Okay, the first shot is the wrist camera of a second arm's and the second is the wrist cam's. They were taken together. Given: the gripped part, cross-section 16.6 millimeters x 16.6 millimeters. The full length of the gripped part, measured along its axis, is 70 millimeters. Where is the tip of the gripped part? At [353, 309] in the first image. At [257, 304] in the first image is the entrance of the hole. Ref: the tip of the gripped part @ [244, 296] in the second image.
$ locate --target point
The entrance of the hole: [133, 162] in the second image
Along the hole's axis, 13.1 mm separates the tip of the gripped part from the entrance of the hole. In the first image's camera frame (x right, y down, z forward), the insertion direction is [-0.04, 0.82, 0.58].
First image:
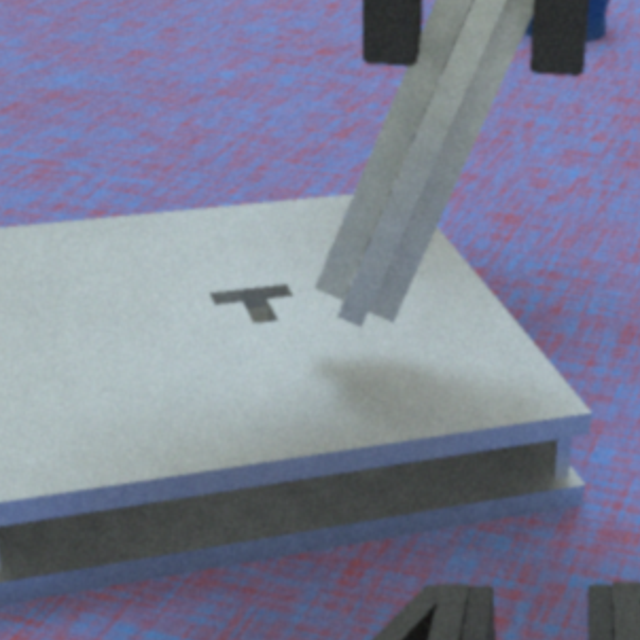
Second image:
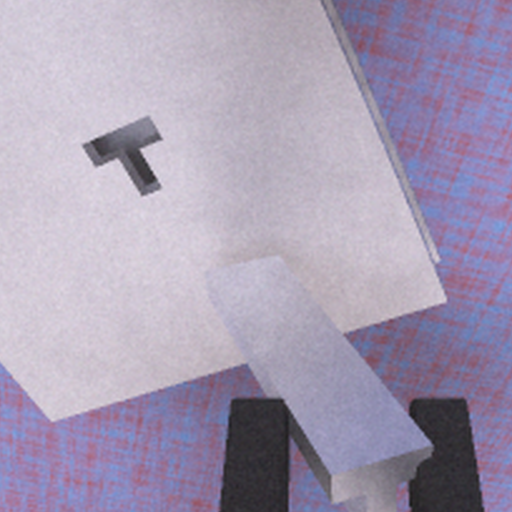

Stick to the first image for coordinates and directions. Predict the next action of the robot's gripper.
Swing the gripped part's tail end 24° left and 6° closer to the camera, pivoting on its tip. Roll it 22° counterclockwise, as seen from its tail end. Move the gripped part 0.0192 m left and 0.0299 m farther from the camera. Then slide it straight in.
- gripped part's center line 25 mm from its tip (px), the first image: [404, 190]
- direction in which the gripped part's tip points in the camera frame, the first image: [-0.42, 0.81, 0.40]
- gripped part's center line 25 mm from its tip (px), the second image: [283, 354]
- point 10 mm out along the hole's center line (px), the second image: [124, 186]
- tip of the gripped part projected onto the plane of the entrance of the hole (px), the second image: [249, 260]
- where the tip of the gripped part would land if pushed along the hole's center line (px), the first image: [353, 369]
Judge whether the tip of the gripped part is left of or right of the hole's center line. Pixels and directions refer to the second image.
right
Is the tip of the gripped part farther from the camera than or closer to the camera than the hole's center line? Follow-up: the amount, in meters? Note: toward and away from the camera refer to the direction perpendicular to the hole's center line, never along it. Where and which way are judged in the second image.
0.0189 m farther
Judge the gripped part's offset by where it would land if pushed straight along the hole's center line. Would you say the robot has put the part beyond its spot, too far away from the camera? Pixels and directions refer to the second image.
Yes
